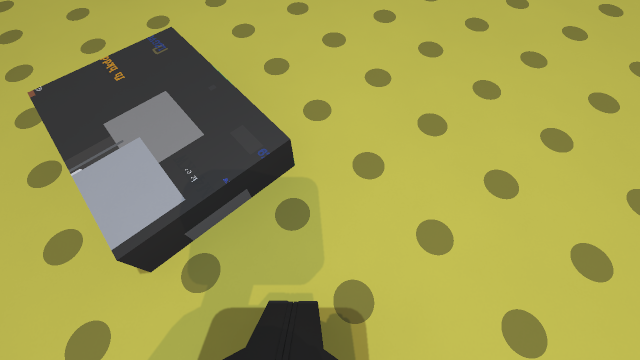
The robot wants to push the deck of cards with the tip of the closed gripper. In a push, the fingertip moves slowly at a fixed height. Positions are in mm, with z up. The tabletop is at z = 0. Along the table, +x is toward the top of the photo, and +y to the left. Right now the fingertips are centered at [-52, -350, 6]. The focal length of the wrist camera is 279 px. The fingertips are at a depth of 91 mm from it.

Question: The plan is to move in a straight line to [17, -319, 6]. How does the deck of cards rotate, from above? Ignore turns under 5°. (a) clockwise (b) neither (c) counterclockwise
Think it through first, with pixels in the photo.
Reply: The push goes from [293, 322] to [231, 148].
In the photo, it goes mostly up.
The center of mass is at [162, 129]. Projected to the push's height, it's at [167, 135].
The push's line passes right of the center of mass.
Pushing up, right of the center of mass, turns it counterclockwise.
Answer: c
